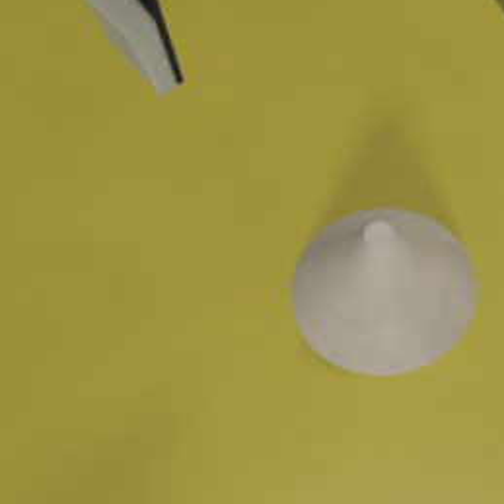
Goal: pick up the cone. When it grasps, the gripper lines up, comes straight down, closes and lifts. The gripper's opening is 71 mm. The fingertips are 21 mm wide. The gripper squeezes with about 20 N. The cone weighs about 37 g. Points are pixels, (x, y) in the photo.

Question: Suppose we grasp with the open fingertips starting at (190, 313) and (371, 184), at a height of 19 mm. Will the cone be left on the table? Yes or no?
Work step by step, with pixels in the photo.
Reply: Way in: clear.
The fingers overlap it by 4 mm from their tips.
They only catch its edge, so the first finger pushes it aside.
Answer: Yes
